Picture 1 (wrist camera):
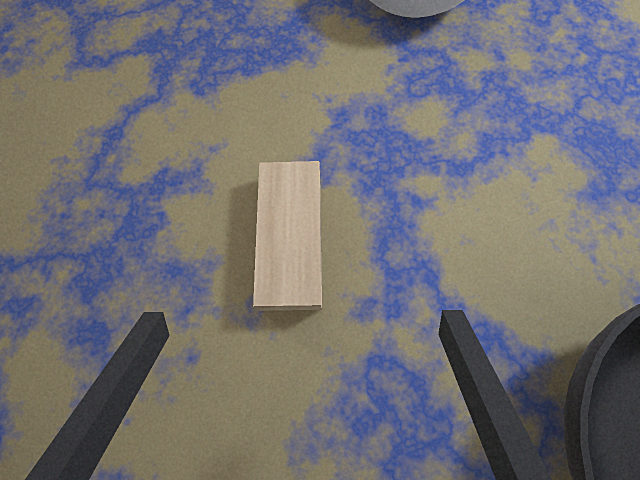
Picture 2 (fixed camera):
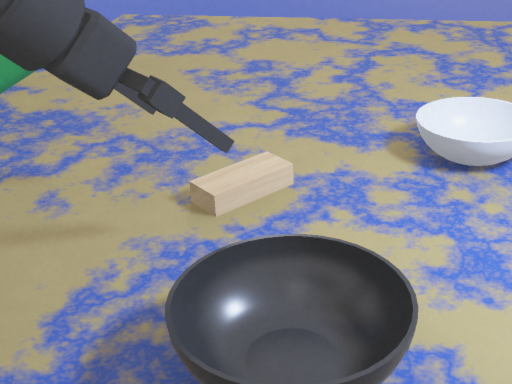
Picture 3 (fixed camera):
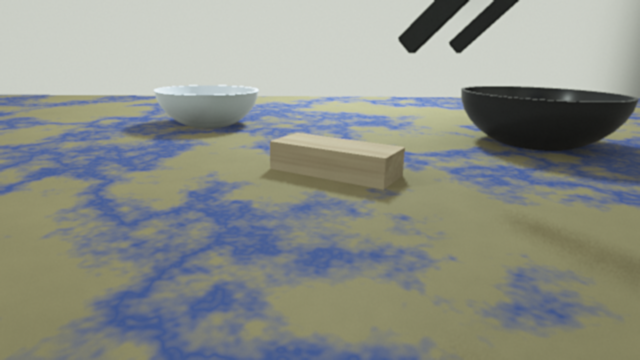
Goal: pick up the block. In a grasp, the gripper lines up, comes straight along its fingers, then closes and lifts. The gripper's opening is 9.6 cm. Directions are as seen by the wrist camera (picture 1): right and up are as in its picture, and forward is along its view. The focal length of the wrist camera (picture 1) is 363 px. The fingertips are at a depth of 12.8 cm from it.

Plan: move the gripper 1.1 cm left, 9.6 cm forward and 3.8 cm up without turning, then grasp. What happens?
It's held firmly, and lifts cleanly.
